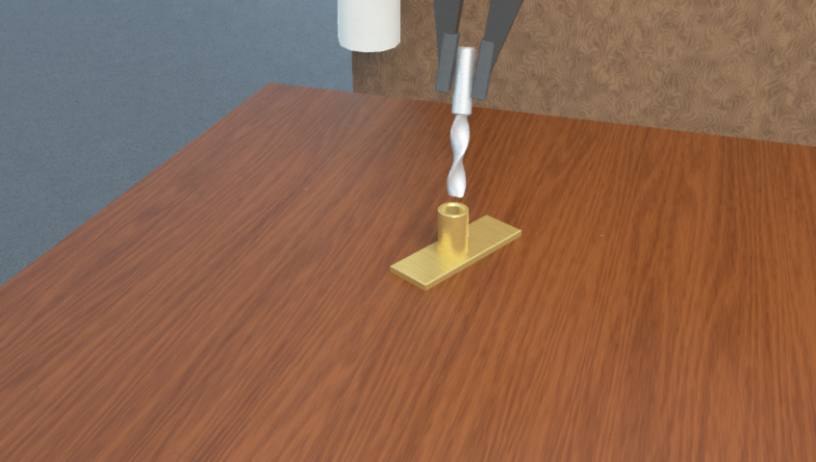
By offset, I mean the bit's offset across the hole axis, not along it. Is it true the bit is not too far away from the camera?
No
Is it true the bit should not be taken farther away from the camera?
Yes
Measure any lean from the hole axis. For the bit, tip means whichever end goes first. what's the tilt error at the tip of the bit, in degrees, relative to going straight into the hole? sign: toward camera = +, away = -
+20°
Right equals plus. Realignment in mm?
-1.1 mm
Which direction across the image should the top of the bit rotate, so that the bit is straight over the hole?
Left
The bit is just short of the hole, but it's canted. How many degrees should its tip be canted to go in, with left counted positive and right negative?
-3°
